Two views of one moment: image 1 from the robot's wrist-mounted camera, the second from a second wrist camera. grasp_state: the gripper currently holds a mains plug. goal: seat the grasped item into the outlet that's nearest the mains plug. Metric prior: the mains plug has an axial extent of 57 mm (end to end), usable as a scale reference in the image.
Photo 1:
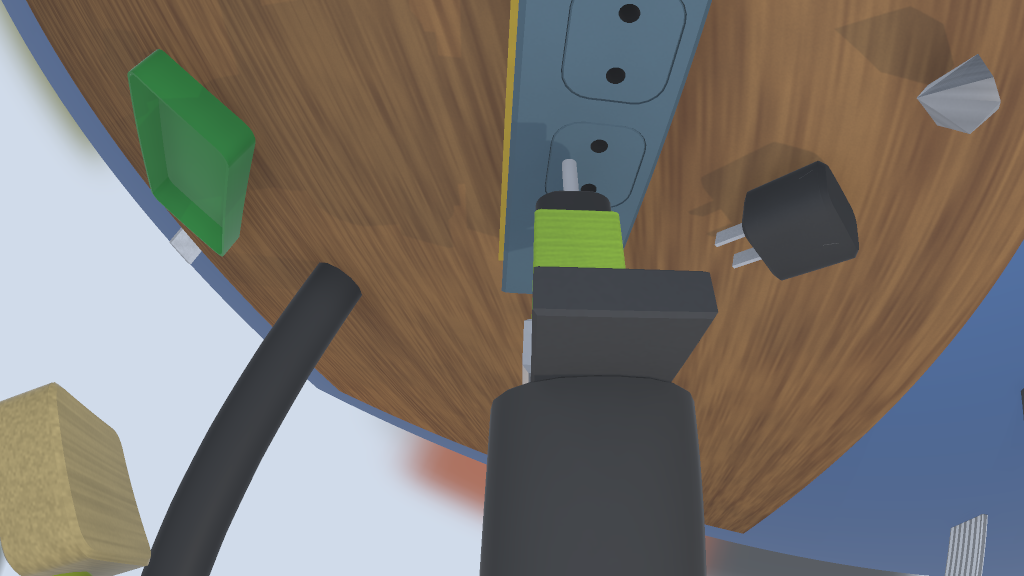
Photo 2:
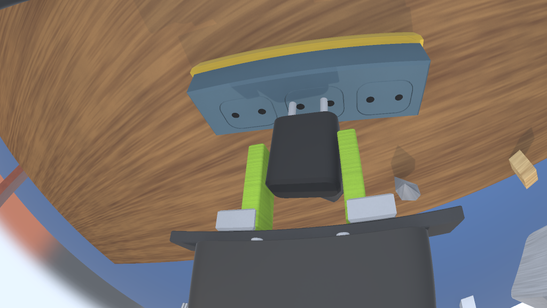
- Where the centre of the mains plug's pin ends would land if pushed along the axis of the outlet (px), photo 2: [308, 96]
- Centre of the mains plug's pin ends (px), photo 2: [308, 101]
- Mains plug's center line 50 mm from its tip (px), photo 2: [304, 177]
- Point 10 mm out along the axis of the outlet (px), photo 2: [315, 116]
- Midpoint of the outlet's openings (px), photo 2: [315, 105]
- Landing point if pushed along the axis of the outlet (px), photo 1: [566, 174]
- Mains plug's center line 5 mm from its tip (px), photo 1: [567, 195]
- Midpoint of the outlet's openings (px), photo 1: [593, 168]
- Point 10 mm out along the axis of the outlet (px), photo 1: [596, 191]
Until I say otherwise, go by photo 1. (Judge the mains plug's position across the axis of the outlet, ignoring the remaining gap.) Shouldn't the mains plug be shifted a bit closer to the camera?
Yes
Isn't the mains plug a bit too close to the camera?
No
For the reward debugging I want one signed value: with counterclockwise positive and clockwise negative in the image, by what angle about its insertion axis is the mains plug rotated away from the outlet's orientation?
4°
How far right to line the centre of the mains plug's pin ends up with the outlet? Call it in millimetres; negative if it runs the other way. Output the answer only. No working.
+8.8
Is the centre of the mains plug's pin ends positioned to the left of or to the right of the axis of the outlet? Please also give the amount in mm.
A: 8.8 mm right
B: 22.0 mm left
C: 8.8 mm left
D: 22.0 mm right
C
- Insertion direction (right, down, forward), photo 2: [0.07, -0.84, 0.54]
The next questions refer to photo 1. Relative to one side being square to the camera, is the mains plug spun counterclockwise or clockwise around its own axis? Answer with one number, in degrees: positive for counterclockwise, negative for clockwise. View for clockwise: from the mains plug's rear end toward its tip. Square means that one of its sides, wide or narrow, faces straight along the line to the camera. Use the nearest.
-6
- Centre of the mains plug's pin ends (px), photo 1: [567, 183]
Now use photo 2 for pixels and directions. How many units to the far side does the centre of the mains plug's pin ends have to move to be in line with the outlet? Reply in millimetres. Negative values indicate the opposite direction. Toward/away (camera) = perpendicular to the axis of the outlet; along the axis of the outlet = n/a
+7.9
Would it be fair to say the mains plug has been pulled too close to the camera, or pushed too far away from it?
pulled
